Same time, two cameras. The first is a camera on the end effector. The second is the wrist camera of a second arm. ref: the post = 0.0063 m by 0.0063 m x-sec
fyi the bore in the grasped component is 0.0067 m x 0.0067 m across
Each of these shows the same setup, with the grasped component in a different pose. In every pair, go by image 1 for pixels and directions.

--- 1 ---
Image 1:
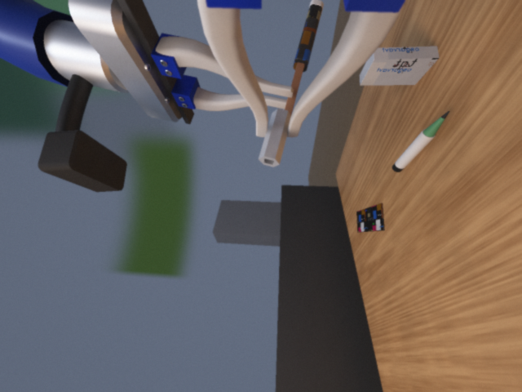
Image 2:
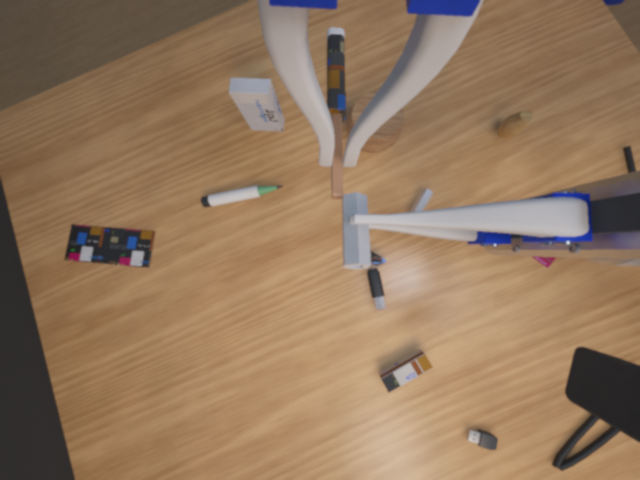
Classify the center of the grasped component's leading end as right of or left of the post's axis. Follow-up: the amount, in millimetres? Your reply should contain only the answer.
3.9 mm left

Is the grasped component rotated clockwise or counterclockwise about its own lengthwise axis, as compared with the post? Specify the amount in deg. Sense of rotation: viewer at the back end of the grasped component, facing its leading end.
0°
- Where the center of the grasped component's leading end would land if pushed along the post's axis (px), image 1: [282, 113]

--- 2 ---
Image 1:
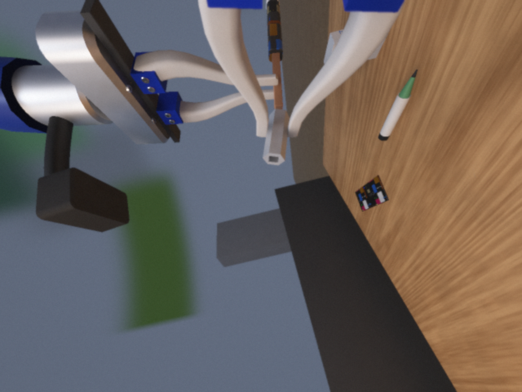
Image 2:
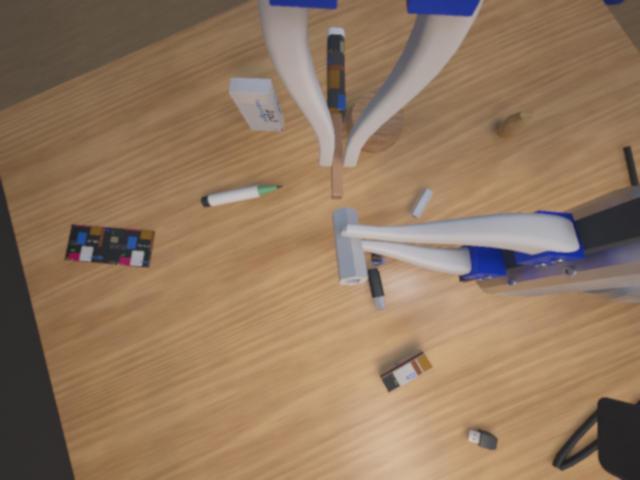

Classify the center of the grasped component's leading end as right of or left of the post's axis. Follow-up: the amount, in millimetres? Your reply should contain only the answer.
0.4 mm right

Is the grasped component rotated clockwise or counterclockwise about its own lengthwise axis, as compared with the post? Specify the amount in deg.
2° clockwise
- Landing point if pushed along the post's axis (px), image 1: [278, 105]

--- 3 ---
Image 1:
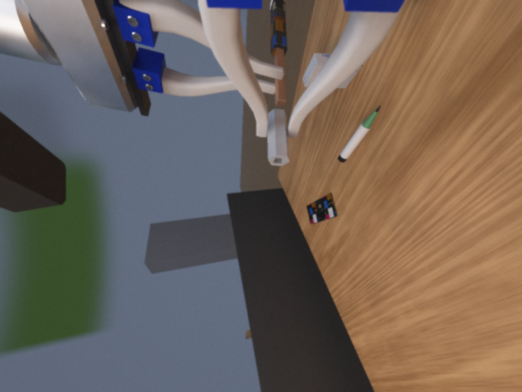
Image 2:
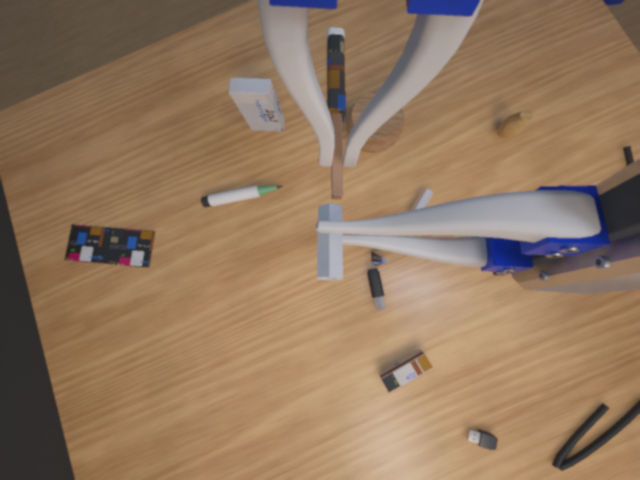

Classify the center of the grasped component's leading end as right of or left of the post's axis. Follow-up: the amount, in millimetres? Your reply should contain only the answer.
3.1 mm left

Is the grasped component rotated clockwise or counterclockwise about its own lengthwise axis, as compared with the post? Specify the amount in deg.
6° counterclockwise
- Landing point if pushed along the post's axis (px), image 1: [276, 107]
